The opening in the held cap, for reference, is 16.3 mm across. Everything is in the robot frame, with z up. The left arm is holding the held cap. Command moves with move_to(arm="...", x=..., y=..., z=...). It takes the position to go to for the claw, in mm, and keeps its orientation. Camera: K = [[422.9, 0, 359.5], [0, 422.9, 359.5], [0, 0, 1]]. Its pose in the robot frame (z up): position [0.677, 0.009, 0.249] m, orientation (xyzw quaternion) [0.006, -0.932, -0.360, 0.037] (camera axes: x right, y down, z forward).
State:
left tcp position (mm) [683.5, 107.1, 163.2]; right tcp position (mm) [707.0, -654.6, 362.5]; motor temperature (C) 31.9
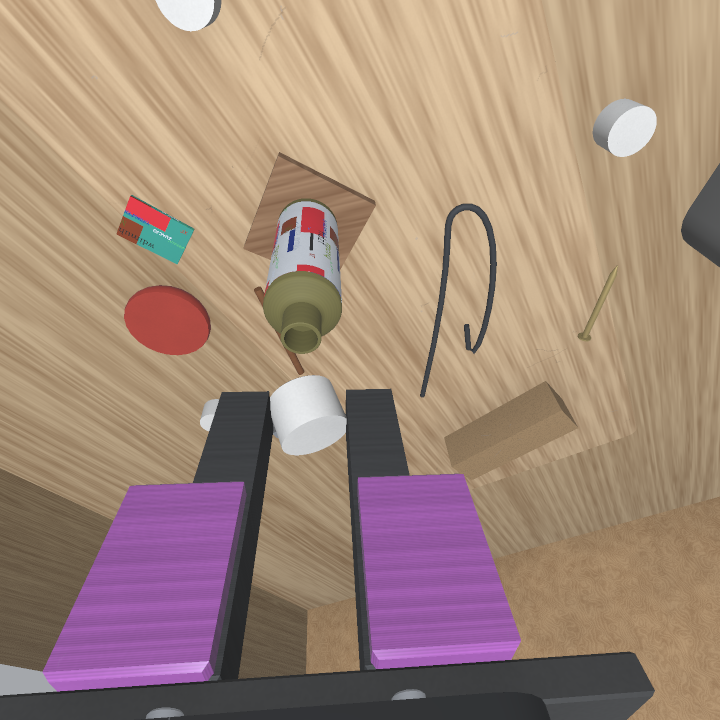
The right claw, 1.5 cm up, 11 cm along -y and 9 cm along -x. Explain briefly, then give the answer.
Now at [707.0, -654.6, 362.5]
Move by [-90.0, -110.0, 15.0]
x: 707.0 - 90.0 = 617.0
y: -654.6 - 110.0 = -764.6
z: 362.5 + 15.0 = 377.5
Answer: move_to(arm="right", x=617.0, y=-764.6, z=377.5)
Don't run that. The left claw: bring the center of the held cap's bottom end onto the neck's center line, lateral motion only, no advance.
move_to(arm="left", x=684.4, y=107.1, z=163.2)
